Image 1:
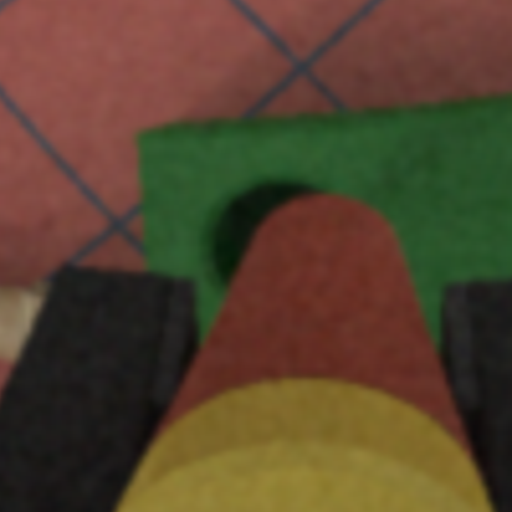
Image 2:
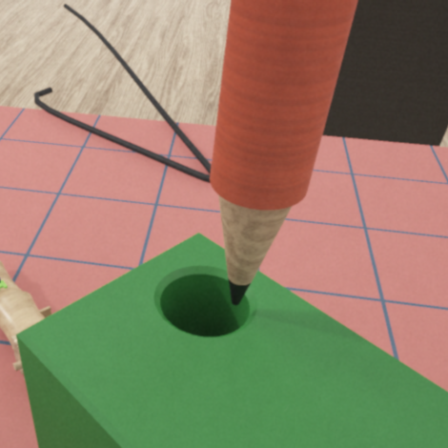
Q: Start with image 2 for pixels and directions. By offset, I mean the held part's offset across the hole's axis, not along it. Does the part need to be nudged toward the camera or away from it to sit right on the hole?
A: Away from it
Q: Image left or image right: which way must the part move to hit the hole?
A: Image left
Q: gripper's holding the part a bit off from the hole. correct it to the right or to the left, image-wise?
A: to the left
